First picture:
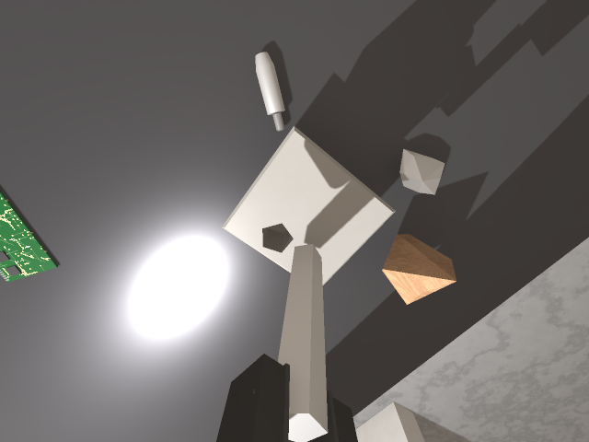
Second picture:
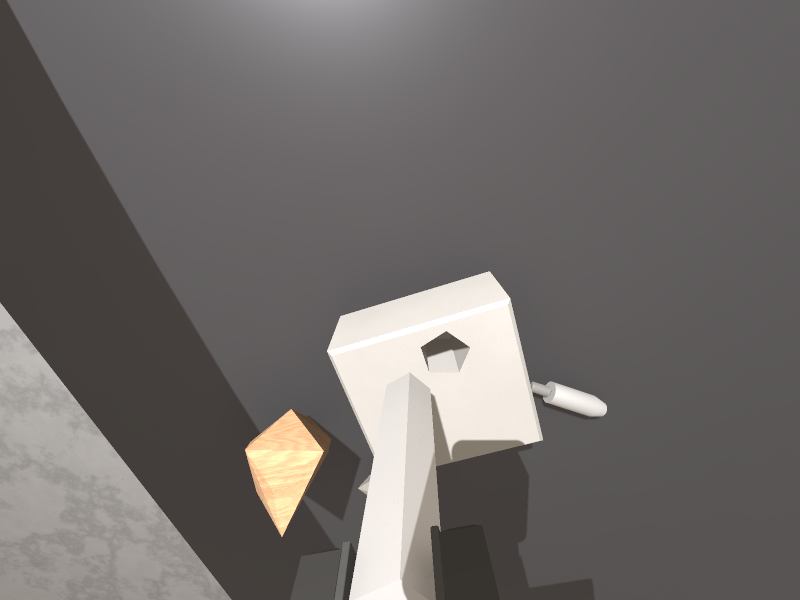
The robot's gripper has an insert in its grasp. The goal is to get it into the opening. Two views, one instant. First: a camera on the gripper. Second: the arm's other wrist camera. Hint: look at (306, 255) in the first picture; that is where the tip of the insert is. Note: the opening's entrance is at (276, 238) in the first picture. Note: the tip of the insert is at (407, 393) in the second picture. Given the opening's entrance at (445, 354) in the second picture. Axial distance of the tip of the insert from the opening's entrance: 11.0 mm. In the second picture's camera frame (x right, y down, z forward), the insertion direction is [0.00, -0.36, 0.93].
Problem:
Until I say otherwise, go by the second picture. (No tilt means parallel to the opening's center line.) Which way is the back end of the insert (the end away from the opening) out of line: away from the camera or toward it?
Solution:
Toward it
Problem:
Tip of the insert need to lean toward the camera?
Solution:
Yes
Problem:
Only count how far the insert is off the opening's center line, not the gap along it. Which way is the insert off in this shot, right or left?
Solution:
It's off to the left.
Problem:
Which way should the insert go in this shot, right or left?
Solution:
It should go right.
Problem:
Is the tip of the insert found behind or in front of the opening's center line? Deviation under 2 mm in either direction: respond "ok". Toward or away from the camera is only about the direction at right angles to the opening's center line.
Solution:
Behind
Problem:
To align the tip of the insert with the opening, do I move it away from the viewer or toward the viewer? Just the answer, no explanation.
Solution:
Toward
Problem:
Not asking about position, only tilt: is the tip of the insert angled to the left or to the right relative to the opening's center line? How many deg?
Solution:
Right, 1°
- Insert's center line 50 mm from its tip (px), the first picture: (301, 325)
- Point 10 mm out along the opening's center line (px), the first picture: (275, 245)
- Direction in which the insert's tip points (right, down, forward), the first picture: [0.09, -0.46, 0.89]
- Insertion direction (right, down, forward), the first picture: [0.00, -0.36, 0.93]
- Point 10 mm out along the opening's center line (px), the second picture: (447, 367)
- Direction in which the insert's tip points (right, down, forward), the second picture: [0.05, -0.24, 0.97]
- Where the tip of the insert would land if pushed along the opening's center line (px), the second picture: (407, 378)
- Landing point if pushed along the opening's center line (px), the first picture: (305, 247)
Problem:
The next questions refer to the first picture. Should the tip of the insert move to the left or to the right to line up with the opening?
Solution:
Left
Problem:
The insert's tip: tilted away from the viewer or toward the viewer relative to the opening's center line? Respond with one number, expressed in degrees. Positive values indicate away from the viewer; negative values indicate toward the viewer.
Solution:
-6
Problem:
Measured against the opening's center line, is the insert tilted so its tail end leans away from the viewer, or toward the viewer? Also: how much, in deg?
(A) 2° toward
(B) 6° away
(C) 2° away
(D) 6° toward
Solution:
B
